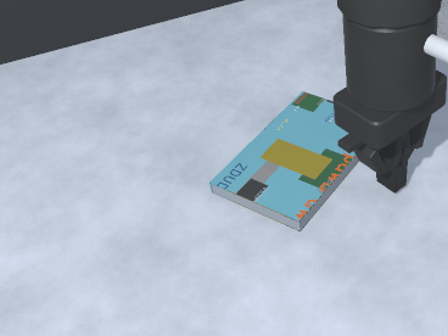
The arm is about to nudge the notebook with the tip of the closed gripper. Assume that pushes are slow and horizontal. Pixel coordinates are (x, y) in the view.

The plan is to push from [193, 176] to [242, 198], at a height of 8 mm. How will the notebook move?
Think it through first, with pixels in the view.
In the view, it goes mostly right.
The center of mass is at [301, 154].
The push's line passes below the center of mass.
Pushing right, below the center of mass, turns it counterclockwise.
Answer: It slides, and turns counterclockwise by about 20° (seen from above).
